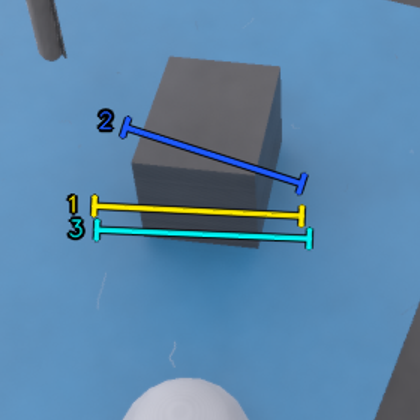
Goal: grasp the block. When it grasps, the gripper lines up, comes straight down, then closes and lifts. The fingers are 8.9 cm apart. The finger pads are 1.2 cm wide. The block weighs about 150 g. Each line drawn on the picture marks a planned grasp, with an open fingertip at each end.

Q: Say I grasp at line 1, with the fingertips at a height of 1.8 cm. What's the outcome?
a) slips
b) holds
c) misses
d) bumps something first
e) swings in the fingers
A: b
